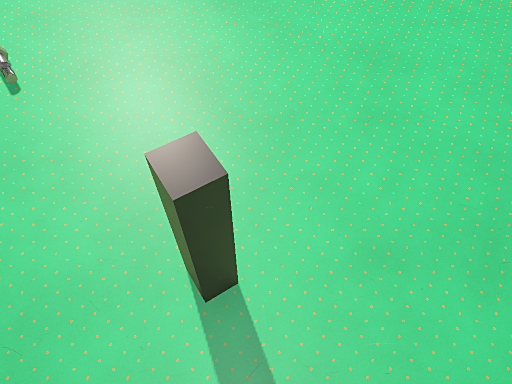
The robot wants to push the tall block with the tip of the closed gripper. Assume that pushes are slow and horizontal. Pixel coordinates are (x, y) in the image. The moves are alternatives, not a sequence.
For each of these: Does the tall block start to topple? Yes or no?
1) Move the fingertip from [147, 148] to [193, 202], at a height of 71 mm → Yes
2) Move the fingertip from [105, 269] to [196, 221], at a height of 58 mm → Yes
